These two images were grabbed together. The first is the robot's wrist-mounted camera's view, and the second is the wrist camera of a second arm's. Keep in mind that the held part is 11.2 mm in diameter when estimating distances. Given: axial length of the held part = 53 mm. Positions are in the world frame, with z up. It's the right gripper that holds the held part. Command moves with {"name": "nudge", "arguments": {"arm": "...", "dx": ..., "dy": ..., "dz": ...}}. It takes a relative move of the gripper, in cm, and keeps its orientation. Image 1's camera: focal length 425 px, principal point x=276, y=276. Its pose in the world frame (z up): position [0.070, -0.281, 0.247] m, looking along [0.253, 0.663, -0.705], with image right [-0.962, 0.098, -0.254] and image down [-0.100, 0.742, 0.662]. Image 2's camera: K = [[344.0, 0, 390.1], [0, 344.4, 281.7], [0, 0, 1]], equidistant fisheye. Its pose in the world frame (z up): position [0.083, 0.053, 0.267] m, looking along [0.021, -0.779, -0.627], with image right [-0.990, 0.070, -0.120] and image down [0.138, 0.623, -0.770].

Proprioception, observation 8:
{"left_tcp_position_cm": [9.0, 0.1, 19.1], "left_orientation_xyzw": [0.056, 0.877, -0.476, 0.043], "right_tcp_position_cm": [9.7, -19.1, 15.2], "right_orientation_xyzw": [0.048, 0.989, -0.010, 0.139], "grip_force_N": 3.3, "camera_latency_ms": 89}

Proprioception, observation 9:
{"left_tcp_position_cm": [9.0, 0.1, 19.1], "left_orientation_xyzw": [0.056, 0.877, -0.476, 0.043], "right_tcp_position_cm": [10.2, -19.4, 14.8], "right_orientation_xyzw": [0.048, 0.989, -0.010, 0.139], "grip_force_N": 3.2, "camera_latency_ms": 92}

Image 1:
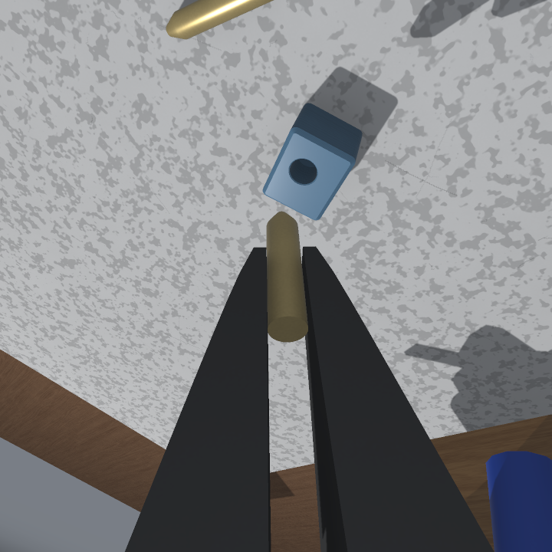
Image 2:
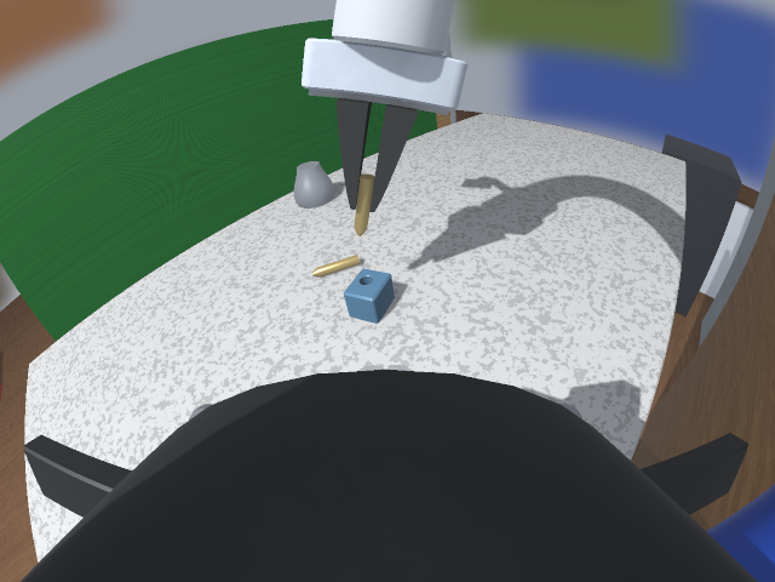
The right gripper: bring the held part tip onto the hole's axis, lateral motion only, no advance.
{"name": "nudge", "arguments": {"arm": "right", "dx": 0.2, "dy": 0.6, "dz": 0.0}}
